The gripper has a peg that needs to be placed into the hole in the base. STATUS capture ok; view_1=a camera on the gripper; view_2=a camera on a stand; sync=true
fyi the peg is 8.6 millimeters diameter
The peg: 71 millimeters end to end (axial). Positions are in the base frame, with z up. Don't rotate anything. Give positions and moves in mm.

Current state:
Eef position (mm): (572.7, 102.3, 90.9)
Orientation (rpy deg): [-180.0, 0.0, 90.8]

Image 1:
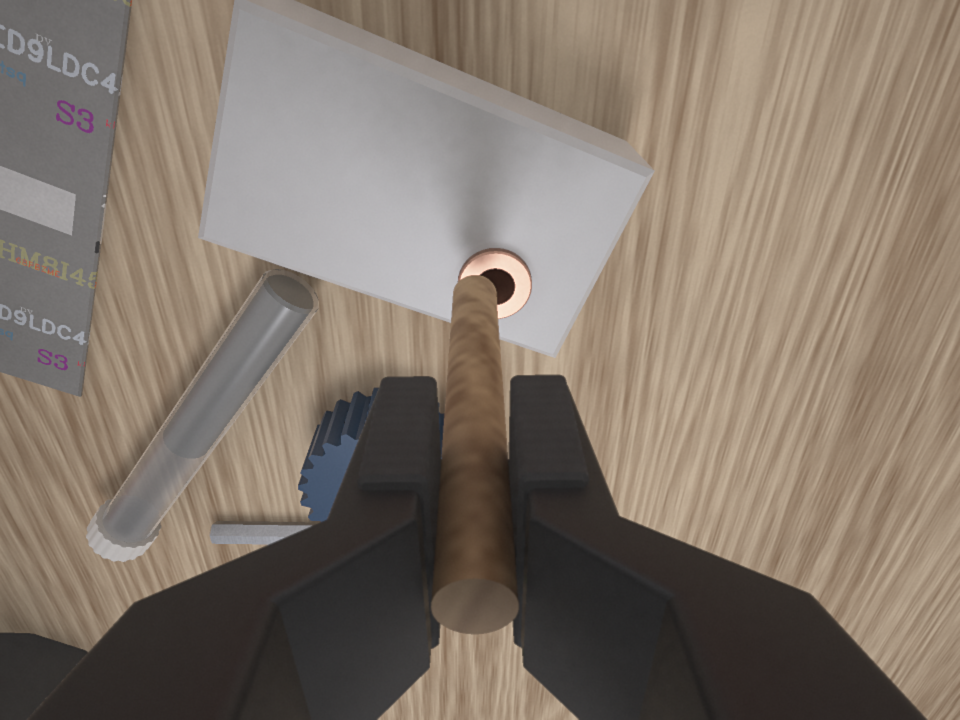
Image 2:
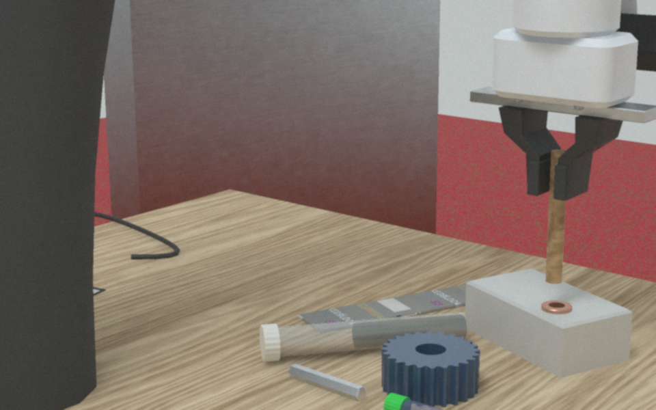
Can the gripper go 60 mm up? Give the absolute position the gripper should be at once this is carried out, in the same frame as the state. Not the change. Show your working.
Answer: Now at (572.7, 102.3, 90.9)
Move by (0.0, 0.0, 60.0)
x: 572.7 + 0.0 = 572.7
y: 102.3 + 0.0 = 102.3
z: 90.9 + 60.0 = 150.9
=> (572.7, 102.3, 150.9)
